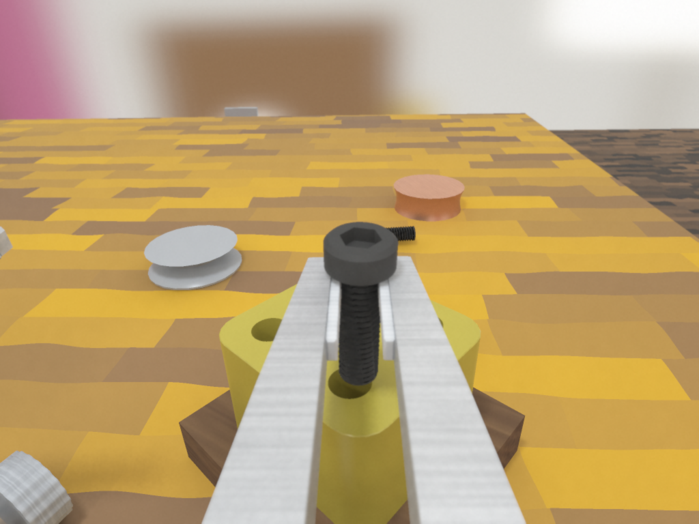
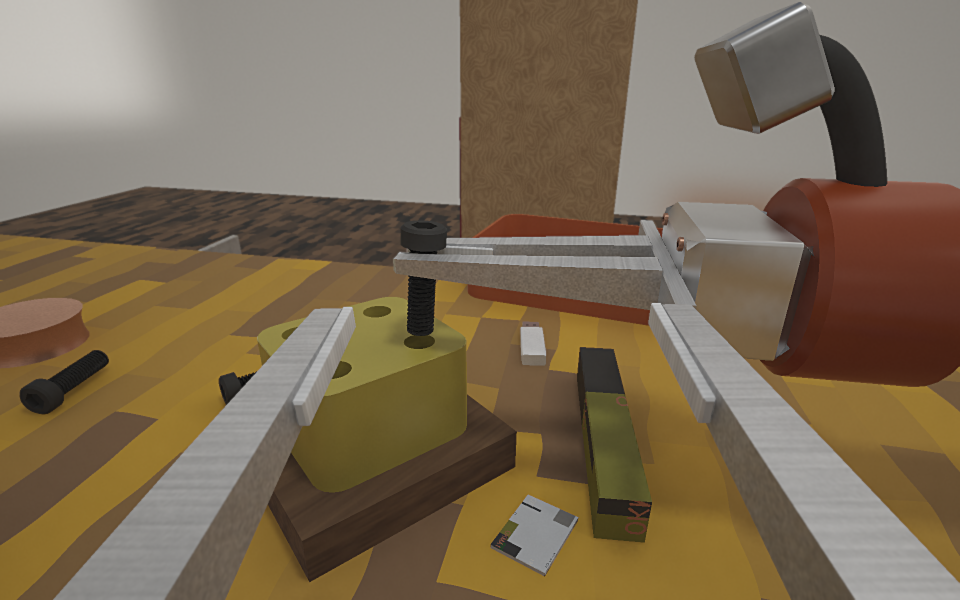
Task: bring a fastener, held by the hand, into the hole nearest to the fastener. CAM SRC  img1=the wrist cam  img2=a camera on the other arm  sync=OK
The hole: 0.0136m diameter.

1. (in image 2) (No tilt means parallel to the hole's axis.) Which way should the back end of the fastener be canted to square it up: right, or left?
It should be canted left.
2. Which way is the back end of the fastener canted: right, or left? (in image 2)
It's canted right.
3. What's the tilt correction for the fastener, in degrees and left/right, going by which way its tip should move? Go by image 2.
4° right
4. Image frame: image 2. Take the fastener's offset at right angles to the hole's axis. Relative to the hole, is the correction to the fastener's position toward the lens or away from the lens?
Toward the lens
